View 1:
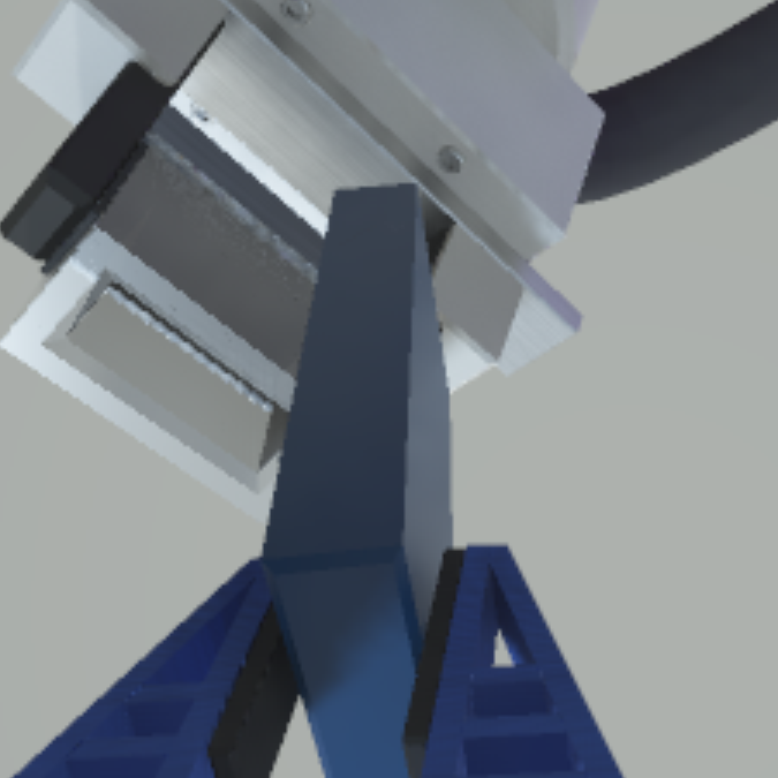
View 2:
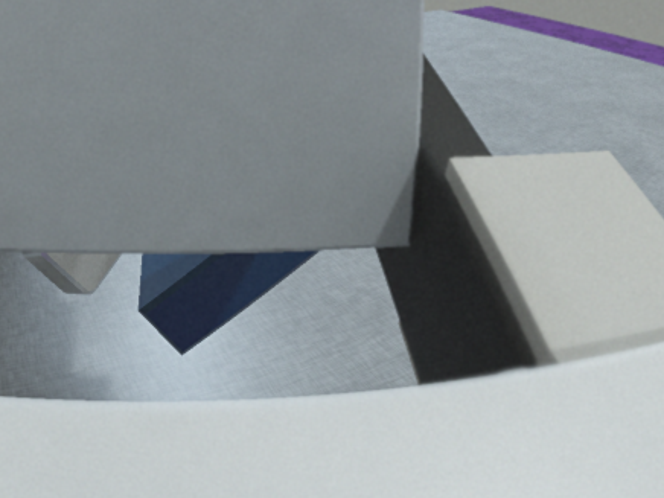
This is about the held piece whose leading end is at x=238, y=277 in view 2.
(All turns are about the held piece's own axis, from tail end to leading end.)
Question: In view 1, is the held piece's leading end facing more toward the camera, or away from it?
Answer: away
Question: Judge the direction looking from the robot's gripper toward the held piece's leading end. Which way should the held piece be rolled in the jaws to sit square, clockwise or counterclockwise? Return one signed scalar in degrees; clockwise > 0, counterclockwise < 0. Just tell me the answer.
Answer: 0
